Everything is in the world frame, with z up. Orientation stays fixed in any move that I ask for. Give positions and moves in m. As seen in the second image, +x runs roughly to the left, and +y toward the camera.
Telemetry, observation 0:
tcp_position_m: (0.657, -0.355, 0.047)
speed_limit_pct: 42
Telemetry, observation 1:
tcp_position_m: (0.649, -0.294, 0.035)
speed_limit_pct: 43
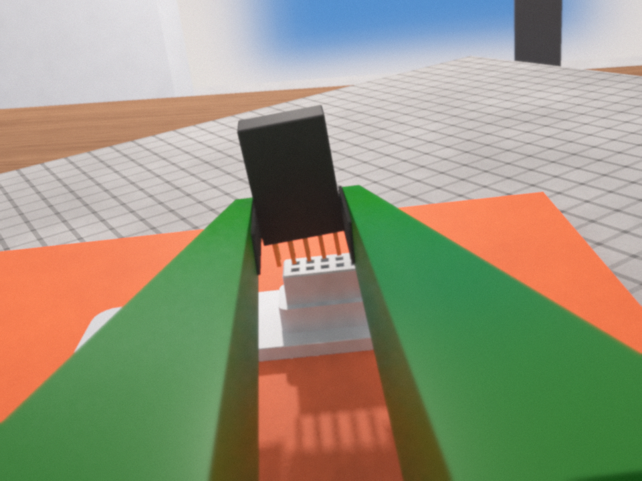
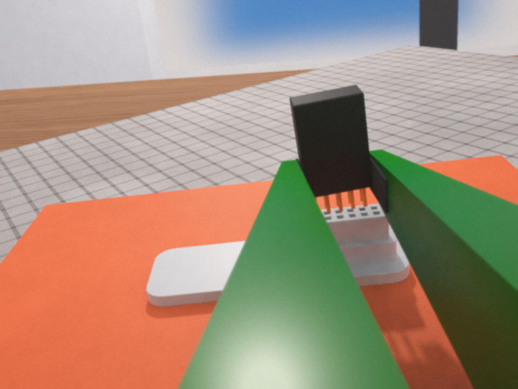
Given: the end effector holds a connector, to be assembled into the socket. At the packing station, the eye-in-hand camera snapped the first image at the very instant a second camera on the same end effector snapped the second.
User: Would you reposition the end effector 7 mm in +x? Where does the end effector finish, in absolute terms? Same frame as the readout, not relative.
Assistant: (0.656, -0.294, 0.035)
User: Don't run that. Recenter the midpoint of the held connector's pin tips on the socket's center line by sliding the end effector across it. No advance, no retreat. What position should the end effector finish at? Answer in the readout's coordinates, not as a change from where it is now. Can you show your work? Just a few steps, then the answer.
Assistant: Now at (0.649, -0.294, 0.035)
Move by (-0.003, -0.002, 0.000)
x: 0.649 - 0.003 = 0.646
y: -0.294 - 0.002 = -0.296
z: 0.035 + 0.000 = 0.035
So: (0.646, -0.296, 0.035)
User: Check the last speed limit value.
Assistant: 43%
